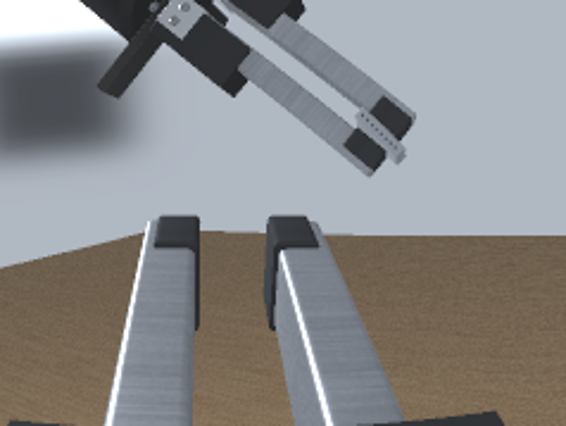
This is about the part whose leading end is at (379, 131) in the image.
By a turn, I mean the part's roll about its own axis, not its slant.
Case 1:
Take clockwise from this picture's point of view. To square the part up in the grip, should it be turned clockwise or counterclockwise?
Counterclockwise

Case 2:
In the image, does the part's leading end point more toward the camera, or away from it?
Toward
